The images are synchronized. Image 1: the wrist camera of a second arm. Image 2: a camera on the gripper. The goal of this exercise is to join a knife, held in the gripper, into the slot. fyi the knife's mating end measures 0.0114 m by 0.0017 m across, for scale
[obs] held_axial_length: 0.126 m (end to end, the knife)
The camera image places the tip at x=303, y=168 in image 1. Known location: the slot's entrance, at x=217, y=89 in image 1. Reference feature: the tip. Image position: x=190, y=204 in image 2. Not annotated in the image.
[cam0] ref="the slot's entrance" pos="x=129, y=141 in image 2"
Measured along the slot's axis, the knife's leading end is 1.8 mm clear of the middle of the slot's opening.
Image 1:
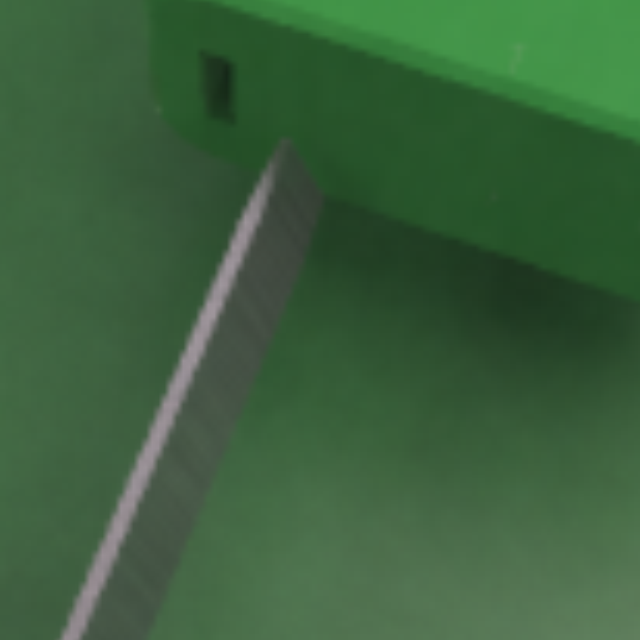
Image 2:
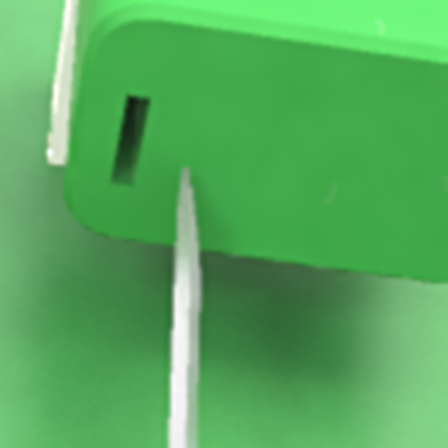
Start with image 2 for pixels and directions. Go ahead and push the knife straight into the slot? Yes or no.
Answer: No. Twist the knife 18 deg clockwise, as seen from its back end. Shift the knife 7.9 mm left and 7.9 mm toward the camera. Then slide it straight in.
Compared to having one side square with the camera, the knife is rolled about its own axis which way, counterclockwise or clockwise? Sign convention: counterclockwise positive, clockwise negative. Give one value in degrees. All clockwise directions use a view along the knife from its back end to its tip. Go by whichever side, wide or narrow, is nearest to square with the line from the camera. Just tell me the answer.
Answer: 7
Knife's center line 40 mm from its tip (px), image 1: x=138, y=560
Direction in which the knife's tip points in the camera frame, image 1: [0.36, -0.81, 0.46]
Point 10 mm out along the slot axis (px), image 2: x=127, y=191
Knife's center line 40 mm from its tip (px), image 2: x=184, y=427
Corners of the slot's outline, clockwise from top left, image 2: x=126, y=94, x=151, y=98, x=132, y=186, x=109, y=183
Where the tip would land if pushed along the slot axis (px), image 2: x=190, y=195
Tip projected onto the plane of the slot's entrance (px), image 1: x=310, y=152
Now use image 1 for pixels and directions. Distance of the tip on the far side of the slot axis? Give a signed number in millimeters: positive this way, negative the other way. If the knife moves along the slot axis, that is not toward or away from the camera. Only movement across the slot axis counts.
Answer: 4.5
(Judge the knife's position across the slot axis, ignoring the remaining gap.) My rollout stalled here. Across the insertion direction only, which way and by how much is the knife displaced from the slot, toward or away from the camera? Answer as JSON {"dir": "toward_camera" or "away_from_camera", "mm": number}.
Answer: {"dir": "away_from_camera", "mm": 4.5}
